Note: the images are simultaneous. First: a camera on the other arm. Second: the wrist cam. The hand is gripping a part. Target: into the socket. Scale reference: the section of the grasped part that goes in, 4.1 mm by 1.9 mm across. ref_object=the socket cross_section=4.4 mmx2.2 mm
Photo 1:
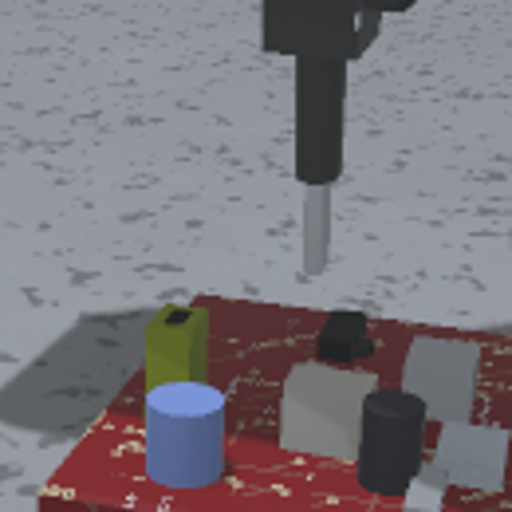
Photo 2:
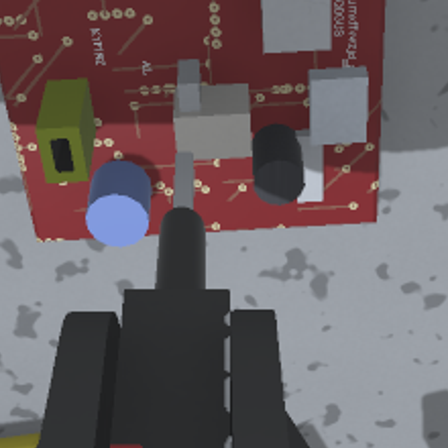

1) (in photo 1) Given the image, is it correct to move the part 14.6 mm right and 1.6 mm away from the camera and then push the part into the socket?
Not yet. That move goes the wrong way. Swing the part's rear end 2° right and 5° away from the camera, pivoting on its leading end. Twist it 3° counterclockwise, as seen from its rear end. Move the part 14.6 mm left and 1.6 mm away from the camera. Then push it straight in.

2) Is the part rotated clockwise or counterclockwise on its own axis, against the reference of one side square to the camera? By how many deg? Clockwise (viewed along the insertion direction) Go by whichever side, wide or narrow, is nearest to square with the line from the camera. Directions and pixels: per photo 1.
Hard to tell from this view: probably between 51° clockwise and 3° clockwise. A closer look or another angle would help.
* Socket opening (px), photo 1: [177, 317]
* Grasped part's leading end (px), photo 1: [316, 267]
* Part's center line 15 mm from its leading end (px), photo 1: [319, 134]
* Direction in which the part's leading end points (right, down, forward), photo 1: [0.01, 0.91, 0.41]
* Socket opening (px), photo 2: [62, 155]
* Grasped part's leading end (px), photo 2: [185, 166]
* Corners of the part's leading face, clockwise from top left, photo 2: [175, 151], [193, 151], [194, 181], [177, 182]
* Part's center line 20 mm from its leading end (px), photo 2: [180, 293]
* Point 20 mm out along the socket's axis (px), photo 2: [41, 258]
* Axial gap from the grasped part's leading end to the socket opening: 7.1 mm
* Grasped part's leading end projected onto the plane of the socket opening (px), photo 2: [186, 133]
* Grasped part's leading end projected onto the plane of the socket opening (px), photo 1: [312, 329]

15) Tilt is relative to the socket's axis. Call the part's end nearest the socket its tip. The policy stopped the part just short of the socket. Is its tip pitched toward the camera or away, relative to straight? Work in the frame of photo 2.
Its tip is pitched toward the camera.

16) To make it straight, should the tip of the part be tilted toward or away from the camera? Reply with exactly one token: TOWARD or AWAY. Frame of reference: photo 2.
AWAY
